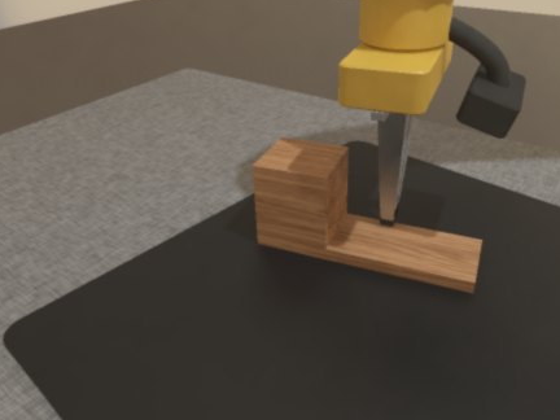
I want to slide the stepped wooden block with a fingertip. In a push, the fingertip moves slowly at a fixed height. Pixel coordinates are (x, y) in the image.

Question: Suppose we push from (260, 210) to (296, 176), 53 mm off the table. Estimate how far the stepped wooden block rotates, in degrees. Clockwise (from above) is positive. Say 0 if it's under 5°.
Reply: 19
